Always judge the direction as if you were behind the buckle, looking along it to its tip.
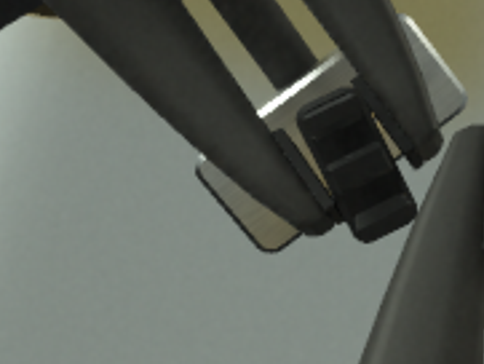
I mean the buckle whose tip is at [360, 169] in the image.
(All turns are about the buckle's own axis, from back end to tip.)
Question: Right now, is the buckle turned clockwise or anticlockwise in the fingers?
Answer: anticlockwise
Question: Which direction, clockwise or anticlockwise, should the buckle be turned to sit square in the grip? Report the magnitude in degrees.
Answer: 9 degrees clockwise
